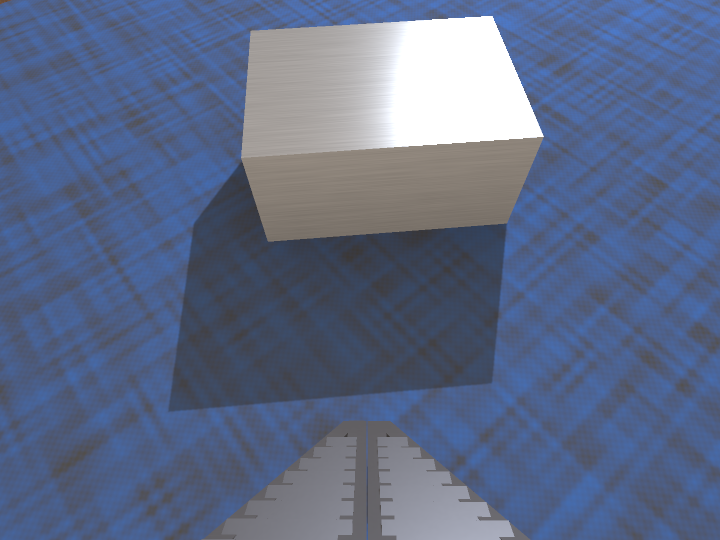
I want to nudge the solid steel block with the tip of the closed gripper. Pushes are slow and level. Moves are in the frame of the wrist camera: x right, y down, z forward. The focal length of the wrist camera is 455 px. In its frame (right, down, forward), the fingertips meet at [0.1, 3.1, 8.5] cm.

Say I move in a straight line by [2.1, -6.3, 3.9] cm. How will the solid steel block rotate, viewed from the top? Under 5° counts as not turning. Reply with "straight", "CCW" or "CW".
CCW
